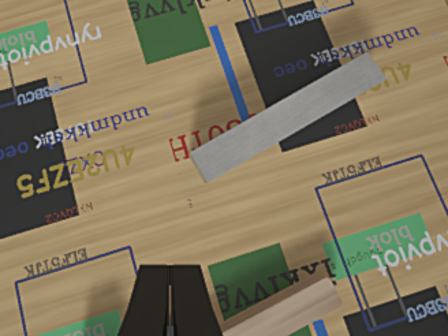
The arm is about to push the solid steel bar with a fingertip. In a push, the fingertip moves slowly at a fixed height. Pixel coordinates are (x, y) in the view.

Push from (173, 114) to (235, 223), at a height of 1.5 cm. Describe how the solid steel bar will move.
It slides, and turns counterclockwise by about 35° (seen from above).
